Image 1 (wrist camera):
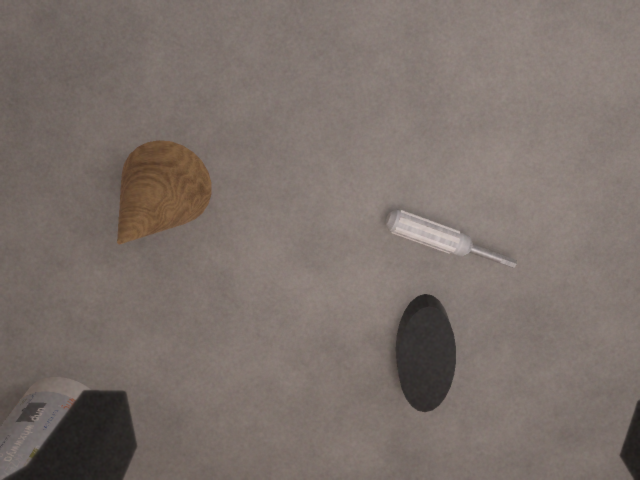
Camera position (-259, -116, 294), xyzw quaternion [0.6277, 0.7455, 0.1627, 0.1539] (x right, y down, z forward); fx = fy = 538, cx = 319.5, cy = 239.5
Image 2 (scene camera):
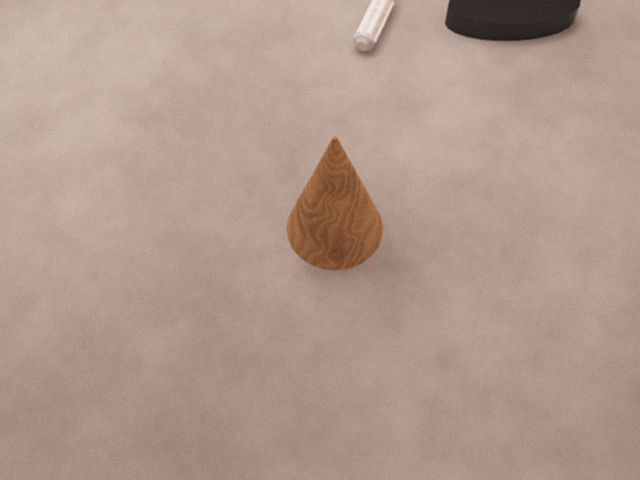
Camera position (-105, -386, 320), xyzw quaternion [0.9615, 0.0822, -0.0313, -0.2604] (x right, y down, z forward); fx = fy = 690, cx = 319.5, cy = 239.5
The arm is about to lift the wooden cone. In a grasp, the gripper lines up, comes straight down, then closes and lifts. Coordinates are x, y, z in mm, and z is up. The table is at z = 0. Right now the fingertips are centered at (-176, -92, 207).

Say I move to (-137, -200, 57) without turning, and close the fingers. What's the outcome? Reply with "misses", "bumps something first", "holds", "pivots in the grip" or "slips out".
holds
